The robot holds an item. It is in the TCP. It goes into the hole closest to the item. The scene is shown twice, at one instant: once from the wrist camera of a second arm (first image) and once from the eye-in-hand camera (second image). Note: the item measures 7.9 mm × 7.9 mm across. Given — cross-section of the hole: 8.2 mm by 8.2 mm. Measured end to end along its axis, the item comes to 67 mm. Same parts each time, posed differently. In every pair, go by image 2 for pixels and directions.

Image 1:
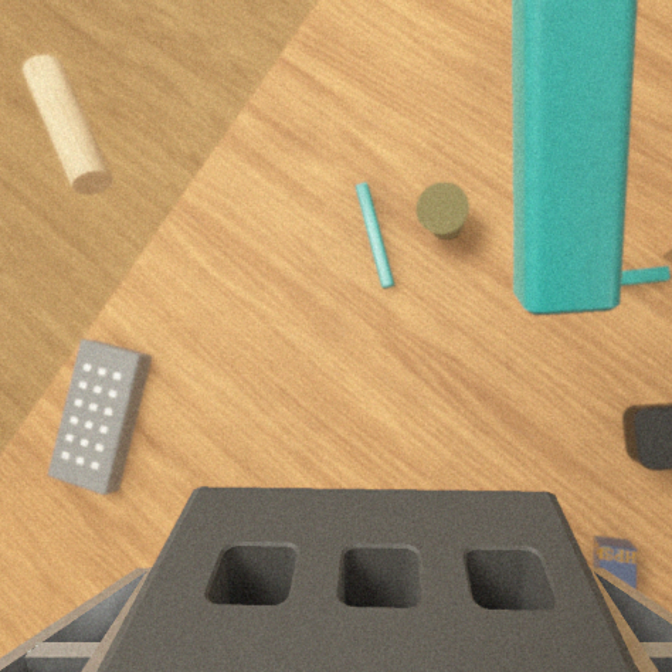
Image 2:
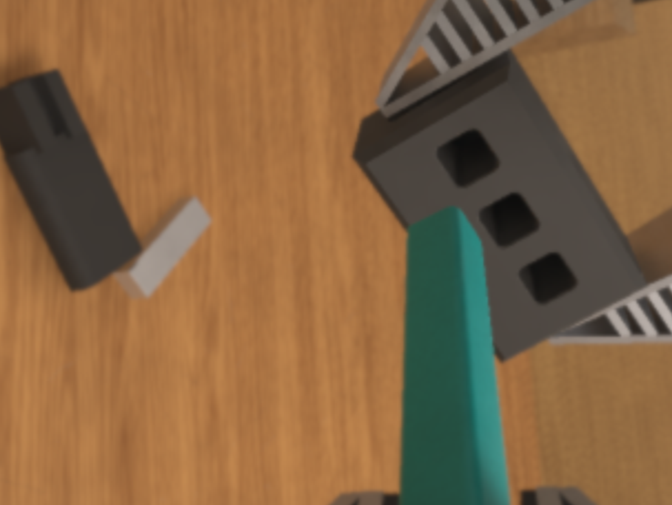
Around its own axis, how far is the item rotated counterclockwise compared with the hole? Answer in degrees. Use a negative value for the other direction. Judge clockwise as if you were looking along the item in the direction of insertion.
-3
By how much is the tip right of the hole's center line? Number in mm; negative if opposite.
-3.8
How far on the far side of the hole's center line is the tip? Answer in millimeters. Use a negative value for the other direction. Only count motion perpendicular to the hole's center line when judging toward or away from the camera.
-1.2
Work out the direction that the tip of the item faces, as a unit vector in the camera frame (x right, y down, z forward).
[-0.06, -0.44, 0.90]

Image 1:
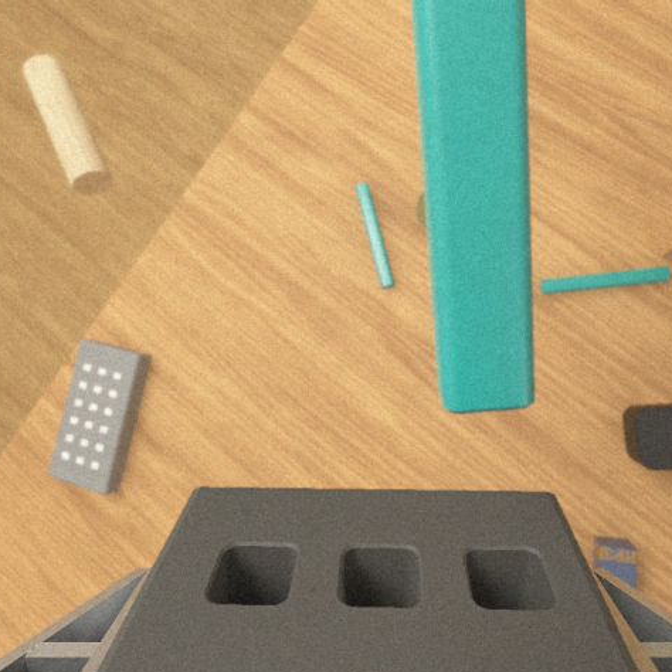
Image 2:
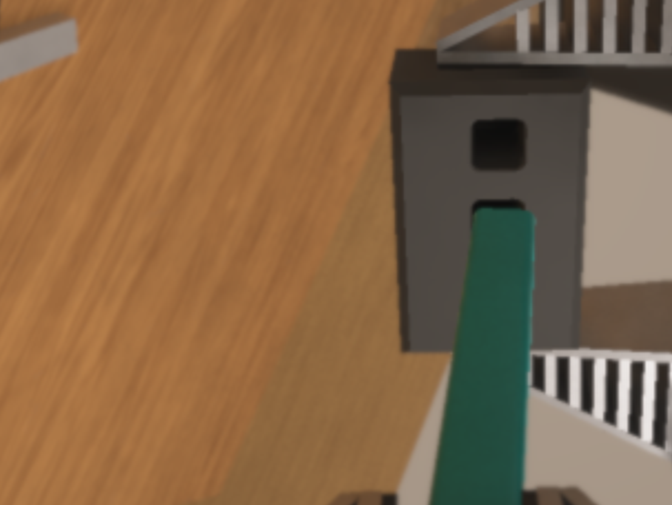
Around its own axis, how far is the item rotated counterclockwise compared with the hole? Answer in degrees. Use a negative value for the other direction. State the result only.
0
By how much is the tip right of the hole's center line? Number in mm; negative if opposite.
-0.7
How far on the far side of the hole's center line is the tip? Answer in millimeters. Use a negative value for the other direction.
3.9
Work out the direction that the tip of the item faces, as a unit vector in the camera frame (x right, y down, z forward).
[0.09, -0.45, 0.89]

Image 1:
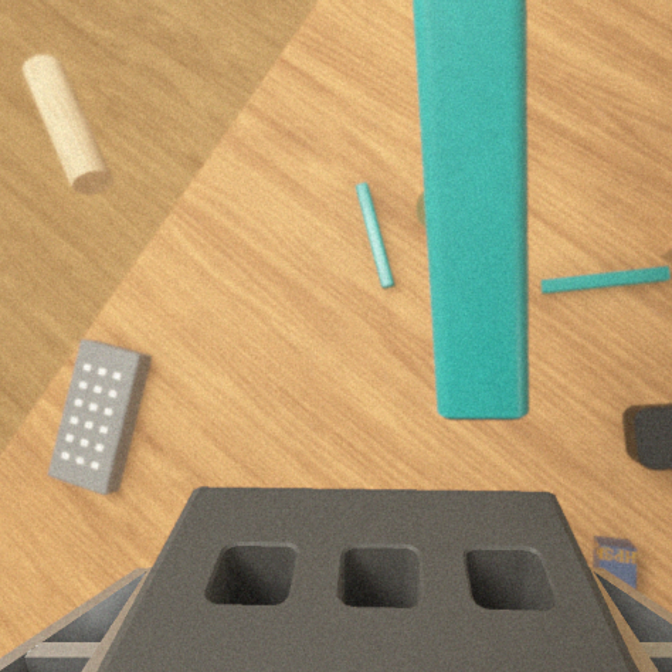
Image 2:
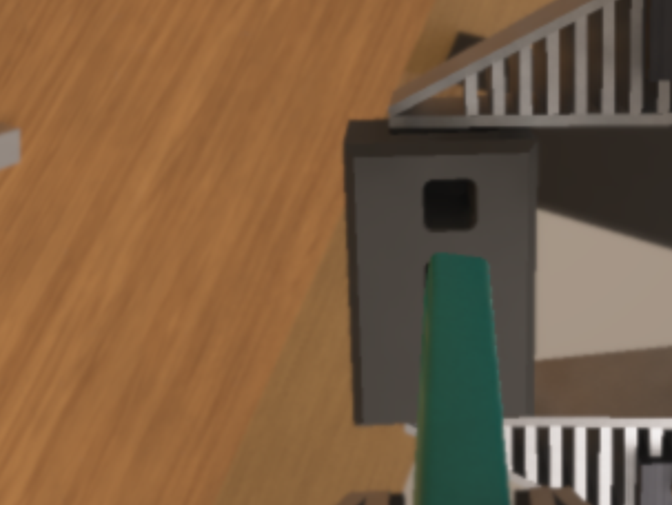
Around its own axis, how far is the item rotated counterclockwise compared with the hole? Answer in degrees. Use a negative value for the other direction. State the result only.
-9
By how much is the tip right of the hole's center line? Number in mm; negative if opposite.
-1.0
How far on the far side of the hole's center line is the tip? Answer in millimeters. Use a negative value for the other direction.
4.0
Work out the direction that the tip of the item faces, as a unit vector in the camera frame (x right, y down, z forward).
[-0.03, -0.31, 0.95]

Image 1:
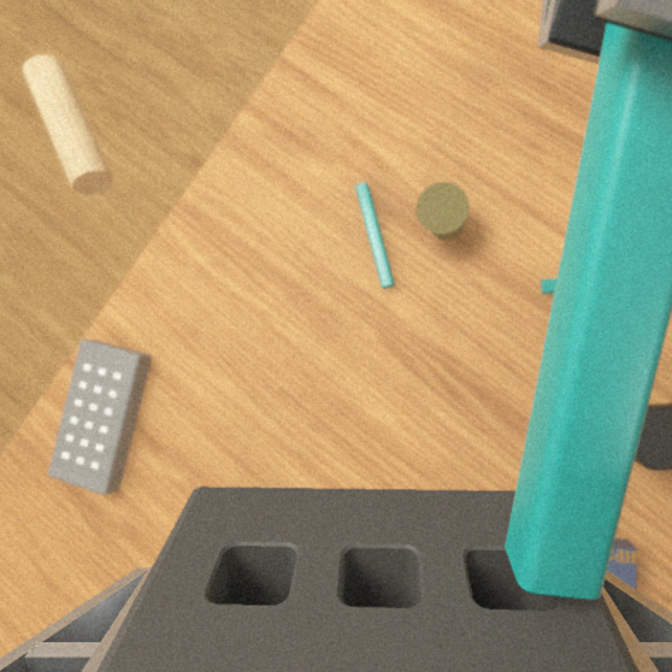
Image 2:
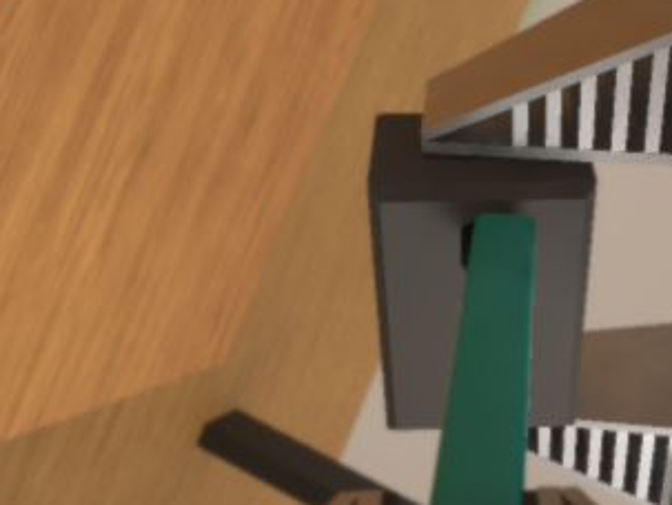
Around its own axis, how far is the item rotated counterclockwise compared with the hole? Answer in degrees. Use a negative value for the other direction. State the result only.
0
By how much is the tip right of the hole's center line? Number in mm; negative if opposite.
2.1
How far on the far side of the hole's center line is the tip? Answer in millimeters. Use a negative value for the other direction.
-3.3
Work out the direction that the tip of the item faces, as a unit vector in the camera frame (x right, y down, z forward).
[0.09, -0.43, 0.90]
